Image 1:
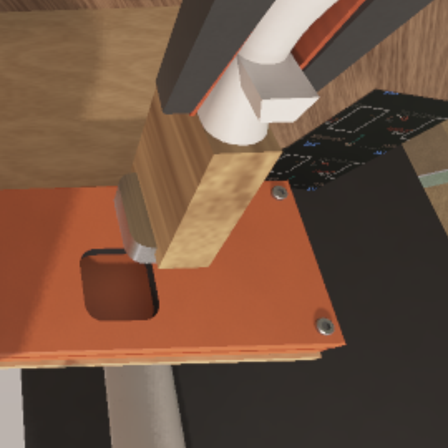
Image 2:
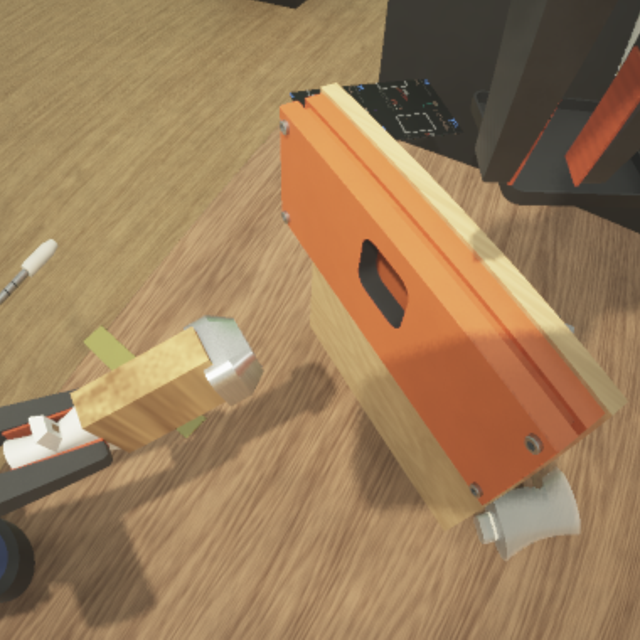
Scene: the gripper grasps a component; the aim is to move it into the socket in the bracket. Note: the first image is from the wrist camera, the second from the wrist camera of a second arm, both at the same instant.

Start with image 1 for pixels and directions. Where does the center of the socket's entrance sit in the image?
(118, 283)

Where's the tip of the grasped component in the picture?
(156, 236)

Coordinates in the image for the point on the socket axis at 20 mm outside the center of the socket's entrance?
(133, 265)

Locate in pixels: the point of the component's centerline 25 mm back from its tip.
(183, 176)

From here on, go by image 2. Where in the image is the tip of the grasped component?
(248, 344)

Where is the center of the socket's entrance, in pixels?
(381, 284)

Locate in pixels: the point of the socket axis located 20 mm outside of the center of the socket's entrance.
(325, 311)

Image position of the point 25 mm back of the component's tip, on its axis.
(172, 387)

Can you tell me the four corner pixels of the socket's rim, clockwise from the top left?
(364, 231), (411, 291), (397, 335), (356, 278)

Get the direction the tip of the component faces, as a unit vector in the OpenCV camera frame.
[0.86, -0.48, 0.16]

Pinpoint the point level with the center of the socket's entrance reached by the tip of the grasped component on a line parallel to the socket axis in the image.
(381, 283)

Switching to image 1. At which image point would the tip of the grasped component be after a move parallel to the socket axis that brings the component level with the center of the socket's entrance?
(119, 283)

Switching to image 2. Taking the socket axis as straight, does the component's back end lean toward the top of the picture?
no

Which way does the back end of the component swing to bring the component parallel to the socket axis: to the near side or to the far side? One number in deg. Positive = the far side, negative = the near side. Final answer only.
-10

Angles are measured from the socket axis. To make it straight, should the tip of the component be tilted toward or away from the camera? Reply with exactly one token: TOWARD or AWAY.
AWAY

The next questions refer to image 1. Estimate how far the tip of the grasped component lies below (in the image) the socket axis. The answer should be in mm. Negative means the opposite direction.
0.1
